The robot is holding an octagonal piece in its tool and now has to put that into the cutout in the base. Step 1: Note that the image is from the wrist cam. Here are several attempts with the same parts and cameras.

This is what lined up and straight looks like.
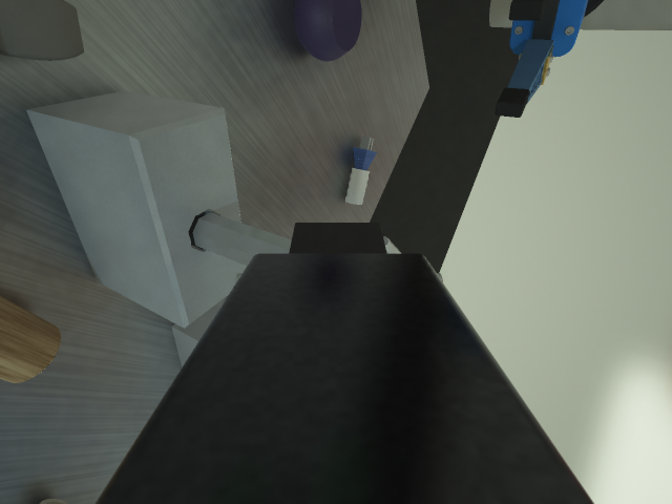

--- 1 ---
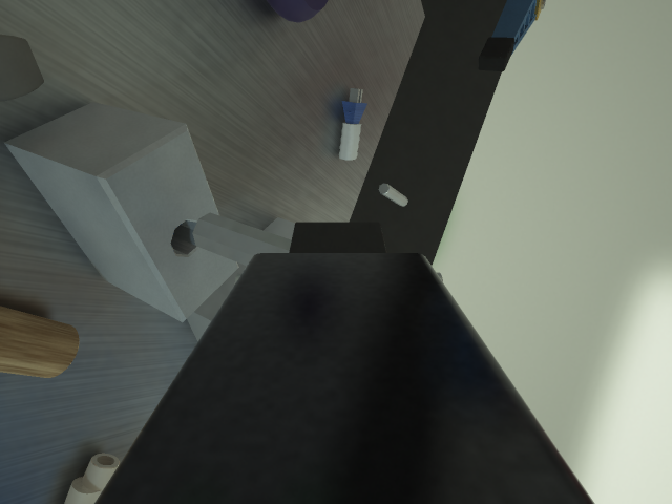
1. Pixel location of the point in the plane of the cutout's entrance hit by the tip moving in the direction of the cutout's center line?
(179, 220)

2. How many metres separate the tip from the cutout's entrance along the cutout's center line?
0.0120 m

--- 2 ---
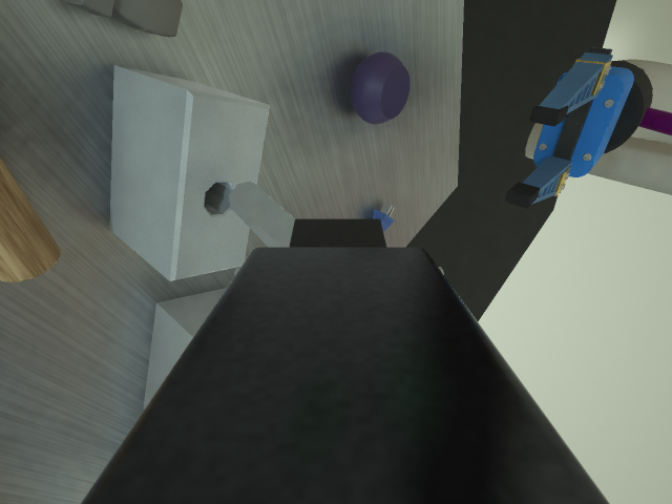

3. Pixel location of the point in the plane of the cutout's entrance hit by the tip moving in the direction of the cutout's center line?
(226, 187)

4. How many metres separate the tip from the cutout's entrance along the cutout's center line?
0.0097 m

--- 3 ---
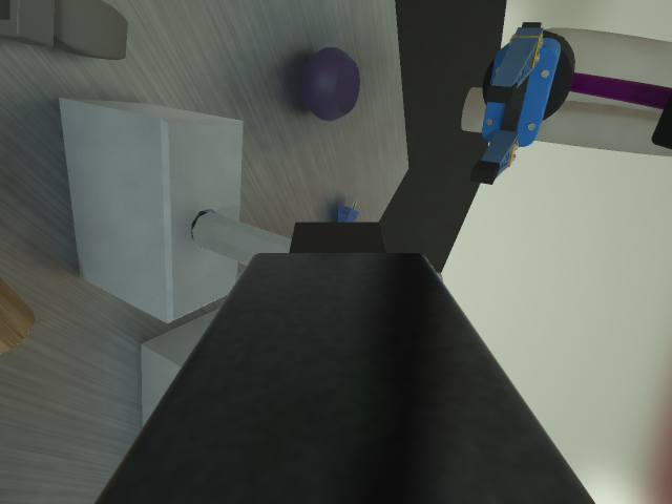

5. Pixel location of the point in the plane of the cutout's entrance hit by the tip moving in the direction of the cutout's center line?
(196, 226)

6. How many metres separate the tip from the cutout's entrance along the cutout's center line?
0.0041 m

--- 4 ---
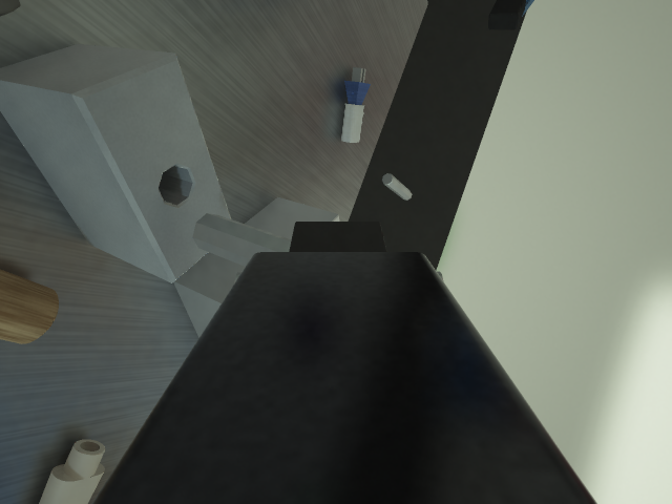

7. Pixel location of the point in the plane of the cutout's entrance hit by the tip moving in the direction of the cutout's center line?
(183, 222)

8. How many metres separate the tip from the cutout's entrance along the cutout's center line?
0.0106 m

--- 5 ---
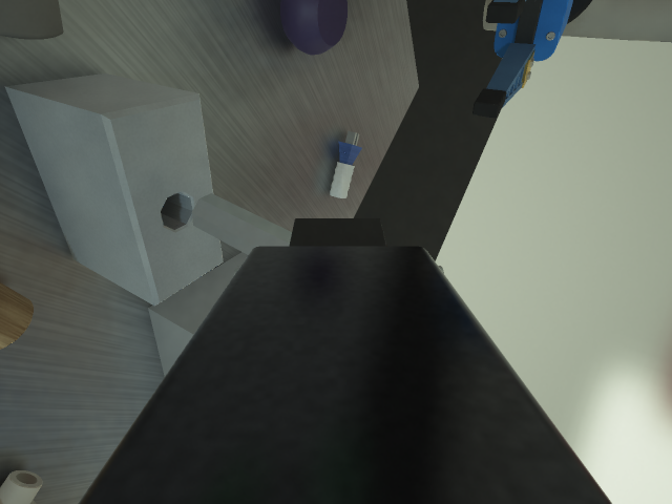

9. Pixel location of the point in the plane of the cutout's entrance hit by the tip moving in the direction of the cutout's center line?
(177, 200)

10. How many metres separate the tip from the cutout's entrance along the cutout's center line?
0.0125 m

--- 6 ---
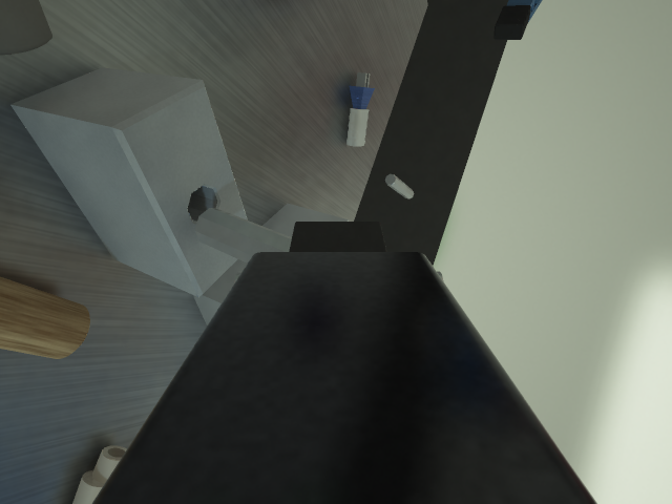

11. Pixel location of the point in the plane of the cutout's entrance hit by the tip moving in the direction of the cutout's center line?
(196, 220)

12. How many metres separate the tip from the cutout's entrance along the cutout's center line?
0.0054 m

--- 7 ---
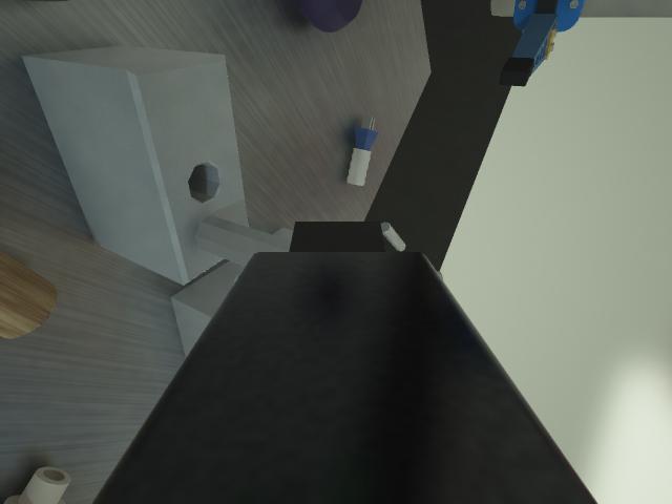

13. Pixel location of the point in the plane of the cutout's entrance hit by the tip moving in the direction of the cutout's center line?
(204, 232)

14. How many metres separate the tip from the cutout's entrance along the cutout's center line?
0.0021 m
